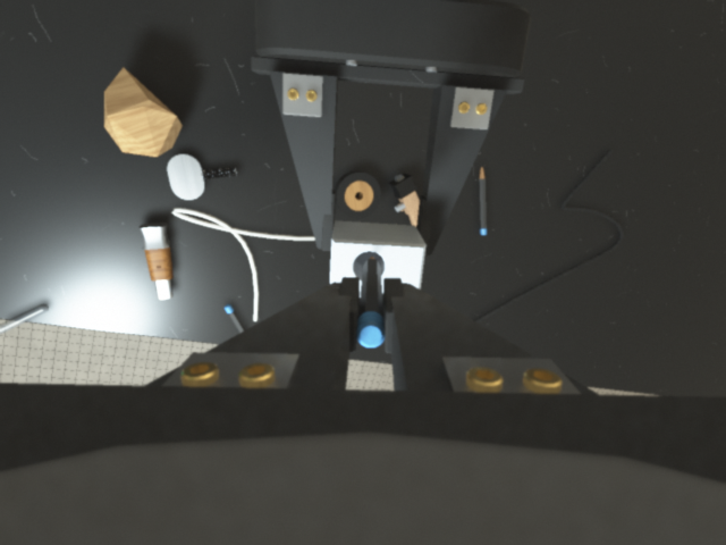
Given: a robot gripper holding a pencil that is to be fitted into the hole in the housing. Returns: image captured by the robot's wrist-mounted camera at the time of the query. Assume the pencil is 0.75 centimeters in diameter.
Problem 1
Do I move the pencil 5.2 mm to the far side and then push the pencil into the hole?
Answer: Not yet. Swing the pencil's back end 2 degrees right and 6 degrees to the far side, pivoting on its leading end. Then make that move, and slide it straight in.
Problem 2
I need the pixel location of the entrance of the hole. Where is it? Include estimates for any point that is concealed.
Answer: (369, 266)
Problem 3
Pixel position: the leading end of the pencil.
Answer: (372, 256)
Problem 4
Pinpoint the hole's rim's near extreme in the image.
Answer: (367, 251)
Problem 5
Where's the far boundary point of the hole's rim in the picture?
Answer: (371, 281)
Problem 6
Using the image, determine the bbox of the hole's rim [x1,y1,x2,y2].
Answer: [353, 251, 385, 281]
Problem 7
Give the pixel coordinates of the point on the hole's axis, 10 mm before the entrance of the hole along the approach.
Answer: (370, 274)
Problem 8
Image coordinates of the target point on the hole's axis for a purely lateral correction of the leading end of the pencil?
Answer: (369, 268)
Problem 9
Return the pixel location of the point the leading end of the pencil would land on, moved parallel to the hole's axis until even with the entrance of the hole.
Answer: (371, 255)
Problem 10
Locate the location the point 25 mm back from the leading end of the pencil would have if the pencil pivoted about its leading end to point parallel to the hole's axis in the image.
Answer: (374, 277)
